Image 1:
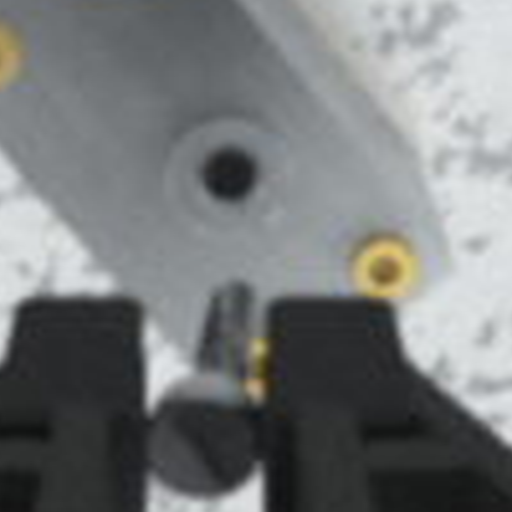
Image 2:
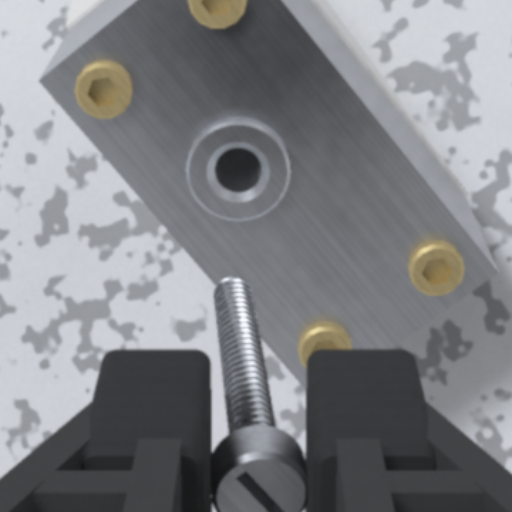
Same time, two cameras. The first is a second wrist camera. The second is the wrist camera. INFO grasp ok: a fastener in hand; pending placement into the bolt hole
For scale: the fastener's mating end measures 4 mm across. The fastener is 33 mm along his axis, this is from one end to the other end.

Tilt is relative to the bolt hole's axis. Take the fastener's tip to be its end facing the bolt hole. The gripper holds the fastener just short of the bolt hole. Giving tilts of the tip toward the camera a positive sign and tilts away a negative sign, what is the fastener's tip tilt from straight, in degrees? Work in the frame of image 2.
+7°
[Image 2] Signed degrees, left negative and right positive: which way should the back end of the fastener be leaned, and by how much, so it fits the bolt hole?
-5°
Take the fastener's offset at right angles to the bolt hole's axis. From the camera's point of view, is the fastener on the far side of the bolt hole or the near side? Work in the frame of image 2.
The far side
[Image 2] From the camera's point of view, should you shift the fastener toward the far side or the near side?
The near side
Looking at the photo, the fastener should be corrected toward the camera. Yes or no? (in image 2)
Yes
